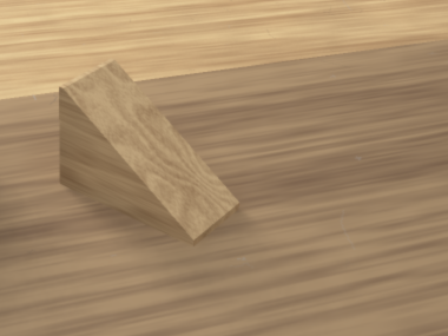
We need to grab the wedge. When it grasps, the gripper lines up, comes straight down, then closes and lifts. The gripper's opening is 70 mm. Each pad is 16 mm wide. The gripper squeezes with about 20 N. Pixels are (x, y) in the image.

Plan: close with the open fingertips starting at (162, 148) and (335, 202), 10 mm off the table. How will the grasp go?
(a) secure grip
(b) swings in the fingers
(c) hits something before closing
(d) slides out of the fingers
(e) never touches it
c
